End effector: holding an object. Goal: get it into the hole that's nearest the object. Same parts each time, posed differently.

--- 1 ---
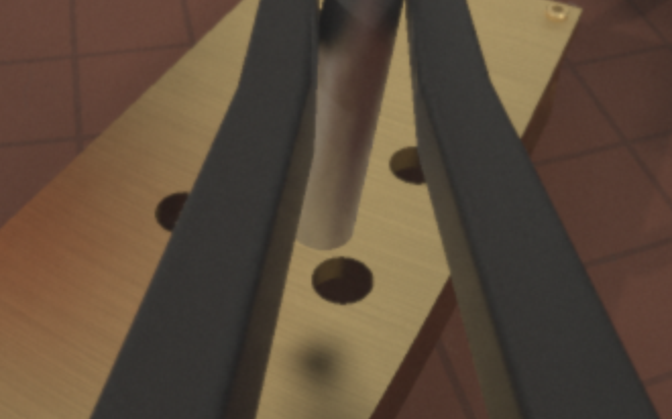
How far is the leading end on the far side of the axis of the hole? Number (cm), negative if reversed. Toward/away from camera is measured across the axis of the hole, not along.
-0.47
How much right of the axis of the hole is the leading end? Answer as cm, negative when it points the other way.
-0.41
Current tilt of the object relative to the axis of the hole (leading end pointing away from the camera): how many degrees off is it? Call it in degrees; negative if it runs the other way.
0
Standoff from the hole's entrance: 1.96 cm

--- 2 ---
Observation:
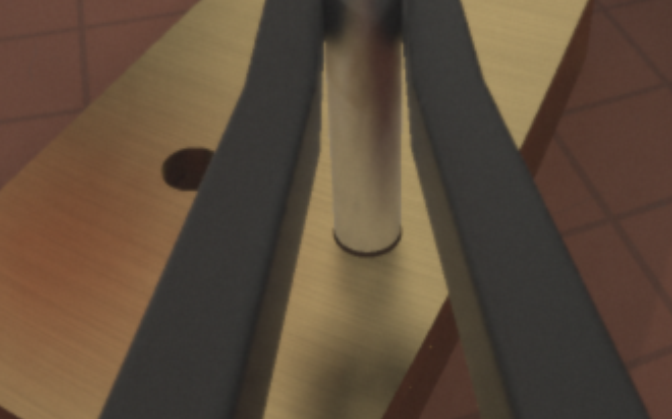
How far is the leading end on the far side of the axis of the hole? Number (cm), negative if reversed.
0.00
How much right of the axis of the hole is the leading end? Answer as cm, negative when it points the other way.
0.00
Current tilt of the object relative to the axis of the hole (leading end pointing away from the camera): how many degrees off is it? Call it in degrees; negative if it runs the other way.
0
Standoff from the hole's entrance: 0.02 cm

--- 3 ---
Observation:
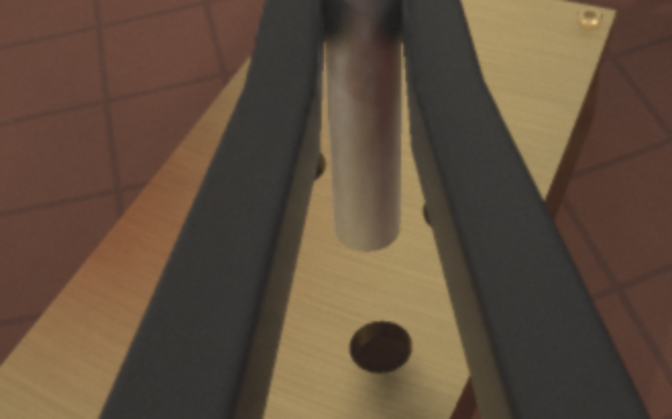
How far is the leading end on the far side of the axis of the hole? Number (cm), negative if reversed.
0.74
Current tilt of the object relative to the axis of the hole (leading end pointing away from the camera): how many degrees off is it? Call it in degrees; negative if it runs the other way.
-4
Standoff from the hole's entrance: 2.60 cm

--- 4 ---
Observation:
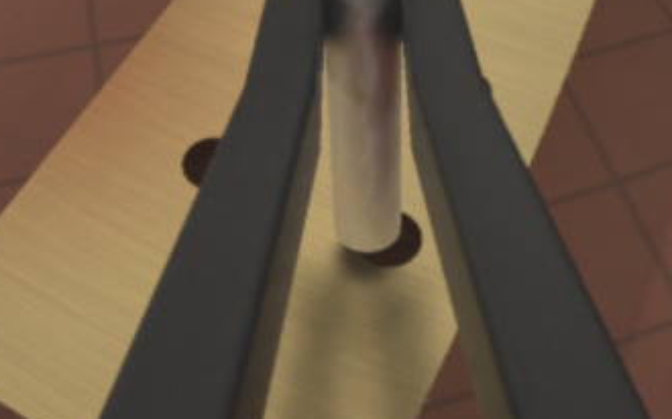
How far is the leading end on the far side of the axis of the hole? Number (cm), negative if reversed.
-0.11
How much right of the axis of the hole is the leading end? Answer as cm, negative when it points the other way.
-0.36
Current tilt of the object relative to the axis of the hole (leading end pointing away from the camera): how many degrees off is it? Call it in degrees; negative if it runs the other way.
-13
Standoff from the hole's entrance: 0.44 cm
